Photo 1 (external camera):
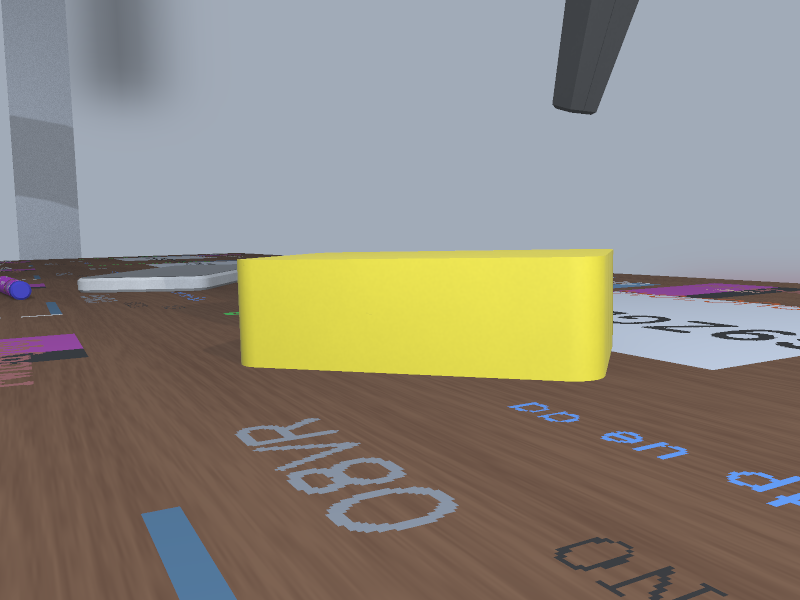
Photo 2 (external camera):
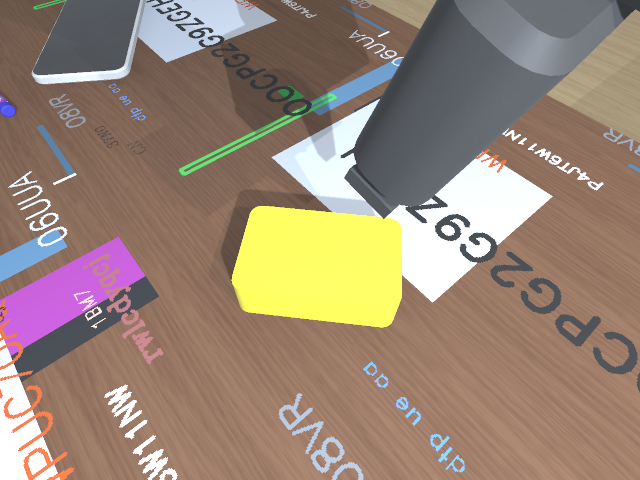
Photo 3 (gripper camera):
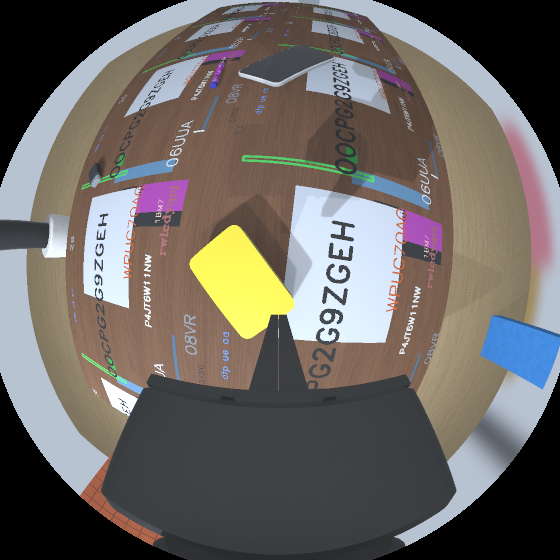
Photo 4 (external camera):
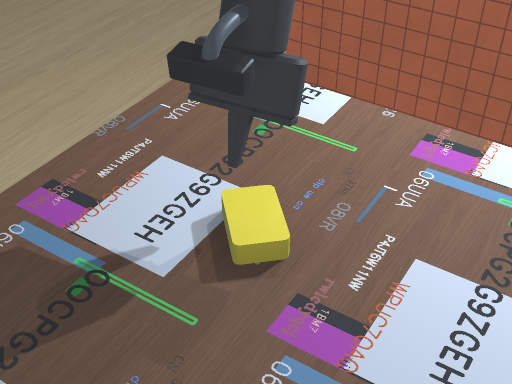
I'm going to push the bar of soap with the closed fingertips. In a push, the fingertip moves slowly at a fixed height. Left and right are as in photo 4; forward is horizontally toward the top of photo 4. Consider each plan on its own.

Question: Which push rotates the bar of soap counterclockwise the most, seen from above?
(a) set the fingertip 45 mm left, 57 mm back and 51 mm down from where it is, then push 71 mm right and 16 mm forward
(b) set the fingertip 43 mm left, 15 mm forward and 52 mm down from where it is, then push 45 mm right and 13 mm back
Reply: (a)

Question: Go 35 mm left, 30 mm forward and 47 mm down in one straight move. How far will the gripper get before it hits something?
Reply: All the way

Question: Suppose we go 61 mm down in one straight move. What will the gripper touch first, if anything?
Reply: The bar of soap

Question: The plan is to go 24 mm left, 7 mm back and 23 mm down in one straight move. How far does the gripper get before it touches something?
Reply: All the way

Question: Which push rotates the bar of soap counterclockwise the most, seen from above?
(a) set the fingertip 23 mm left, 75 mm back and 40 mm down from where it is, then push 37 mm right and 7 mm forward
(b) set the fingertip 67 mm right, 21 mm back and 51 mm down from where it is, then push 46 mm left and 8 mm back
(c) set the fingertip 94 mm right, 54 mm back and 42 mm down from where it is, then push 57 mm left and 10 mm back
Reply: (a)

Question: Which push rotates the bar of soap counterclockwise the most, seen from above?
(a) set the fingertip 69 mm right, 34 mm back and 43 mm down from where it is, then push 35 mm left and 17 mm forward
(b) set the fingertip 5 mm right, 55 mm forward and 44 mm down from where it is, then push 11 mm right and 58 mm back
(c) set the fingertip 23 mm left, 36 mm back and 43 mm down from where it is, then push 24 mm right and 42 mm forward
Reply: (a)
